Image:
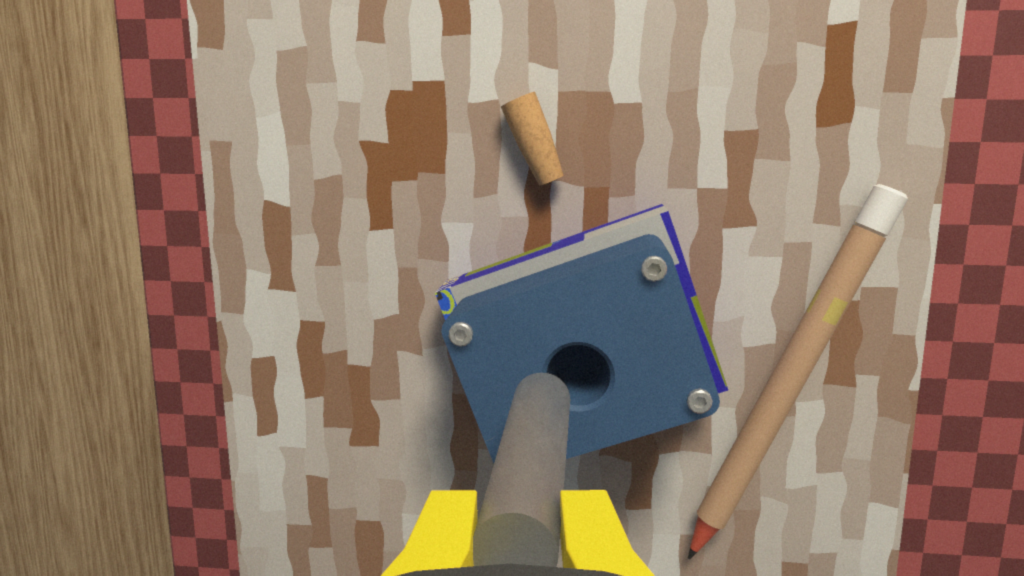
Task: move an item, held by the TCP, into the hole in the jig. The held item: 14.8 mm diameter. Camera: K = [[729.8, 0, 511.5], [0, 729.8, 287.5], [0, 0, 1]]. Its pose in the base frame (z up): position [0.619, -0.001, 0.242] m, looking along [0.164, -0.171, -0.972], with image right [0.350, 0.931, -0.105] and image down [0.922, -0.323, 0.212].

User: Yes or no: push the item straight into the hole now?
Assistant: No. Shift the item 9.0 mm right and 1.6 mm toward the camera. Then push it straight in.
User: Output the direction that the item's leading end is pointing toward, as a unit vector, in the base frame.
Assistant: [0.00, 0.00, -1.00]
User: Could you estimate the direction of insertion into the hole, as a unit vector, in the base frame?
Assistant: [0.00, 0.00, -1.00]
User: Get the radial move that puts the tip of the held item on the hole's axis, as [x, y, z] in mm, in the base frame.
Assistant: [2.5, 8.8, 0.0]
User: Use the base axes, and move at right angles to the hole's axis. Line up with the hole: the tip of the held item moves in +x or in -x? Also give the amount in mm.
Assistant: +x, 2.5 mm
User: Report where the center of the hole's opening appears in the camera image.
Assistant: [578, 377]
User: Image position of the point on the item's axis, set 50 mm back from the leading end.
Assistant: [525, 492]
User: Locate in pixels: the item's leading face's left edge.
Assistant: [514, 395]
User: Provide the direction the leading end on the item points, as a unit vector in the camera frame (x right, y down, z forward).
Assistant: [0.11, -0.21, 0.97]
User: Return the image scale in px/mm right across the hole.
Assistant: 3.6
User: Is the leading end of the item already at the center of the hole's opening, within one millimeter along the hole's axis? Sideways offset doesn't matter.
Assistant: no
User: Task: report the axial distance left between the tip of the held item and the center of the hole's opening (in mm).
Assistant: 16.7 mm
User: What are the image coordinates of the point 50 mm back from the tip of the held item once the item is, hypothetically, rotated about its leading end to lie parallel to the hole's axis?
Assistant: [525, 492]
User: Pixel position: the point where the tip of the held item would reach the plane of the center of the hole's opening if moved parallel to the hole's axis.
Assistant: [545, 378]
